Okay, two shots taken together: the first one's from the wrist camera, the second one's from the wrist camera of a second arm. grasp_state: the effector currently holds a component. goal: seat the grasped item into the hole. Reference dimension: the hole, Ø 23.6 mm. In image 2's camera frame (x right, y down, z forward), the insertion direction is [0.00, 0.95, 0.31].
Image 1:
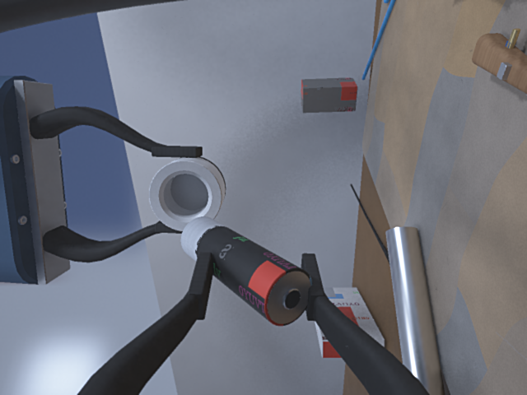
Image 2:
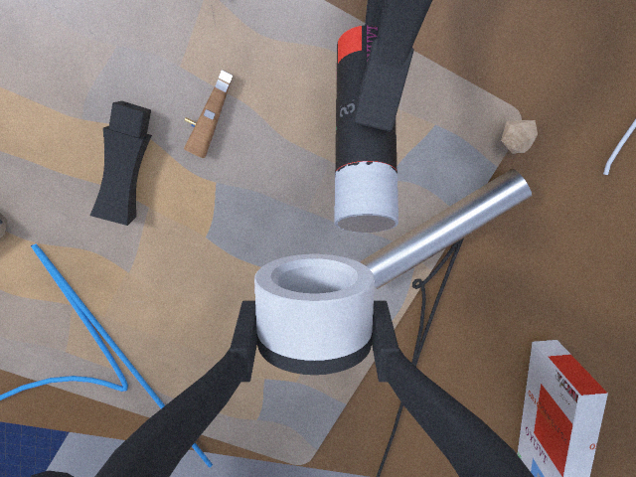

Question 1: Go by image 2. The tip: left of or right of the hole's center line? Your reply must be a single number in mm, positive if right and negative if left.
16
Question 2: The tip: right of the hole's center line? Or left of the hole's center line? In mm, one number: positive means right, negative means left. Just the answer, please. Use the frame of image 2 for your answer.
16
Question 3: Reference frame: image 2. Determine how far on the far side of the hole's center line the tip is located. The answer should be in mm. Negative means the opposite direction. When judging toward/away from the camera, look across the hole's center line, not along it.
11
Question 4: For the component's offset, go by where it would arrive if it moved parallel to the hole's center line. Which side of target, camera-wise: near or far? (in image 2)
Far.
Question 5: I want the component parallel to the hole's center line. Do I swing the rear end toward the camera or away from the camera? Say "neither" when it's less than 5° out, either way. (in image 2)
Toward
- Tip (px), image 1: [200, 236]
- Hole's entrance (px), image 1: [185, 196]
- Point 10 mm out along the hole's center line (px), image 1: [181, 201]
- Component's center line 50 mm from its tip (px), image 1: [257, 275]
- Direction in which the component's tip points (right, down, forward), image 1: [-0.56, -0.20, 0.80]
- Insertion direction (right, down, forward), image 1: [-0.01, -0.21, 0.98]
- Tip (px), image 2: [366, 224]
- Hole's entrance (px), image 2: [314, 274]
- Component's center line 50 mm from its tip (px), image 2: [365, 91]
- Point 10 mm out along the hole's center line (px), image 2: [314, 244]
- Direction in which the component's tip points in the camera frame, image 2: [-0.03, 0.96, -0.27]
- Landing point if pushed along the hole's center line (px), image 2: [364, 263]
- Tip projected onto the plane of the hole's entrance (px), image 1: [204, 228]
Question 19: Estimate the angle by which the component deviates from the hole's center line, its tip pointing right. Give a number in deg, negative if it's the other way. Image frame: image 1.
-34
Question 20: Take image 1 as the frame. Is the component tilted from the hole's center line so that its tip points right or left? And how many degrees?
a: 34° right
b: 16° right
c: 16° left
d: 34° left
d
